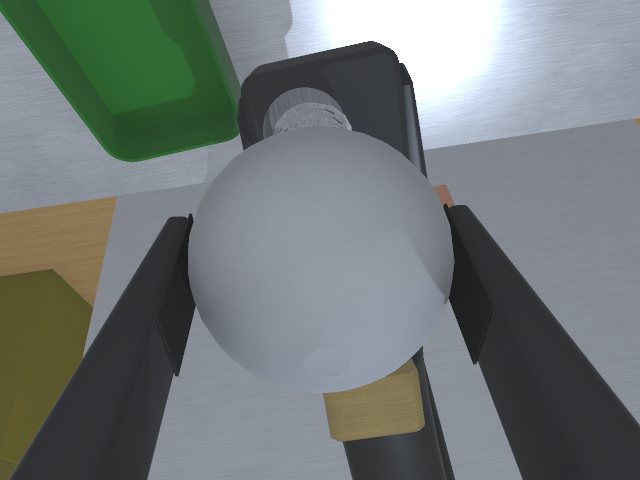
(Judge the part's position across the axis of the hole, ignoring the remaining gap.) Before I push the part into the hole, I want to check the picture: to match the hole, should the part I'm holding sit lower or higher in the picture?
higher
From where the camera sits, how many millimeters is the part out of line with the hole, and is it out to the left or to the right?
2.4 mm, to the right
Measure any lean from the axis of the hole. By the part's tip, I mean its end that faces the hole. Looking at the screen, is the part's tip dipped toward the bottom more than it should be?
No
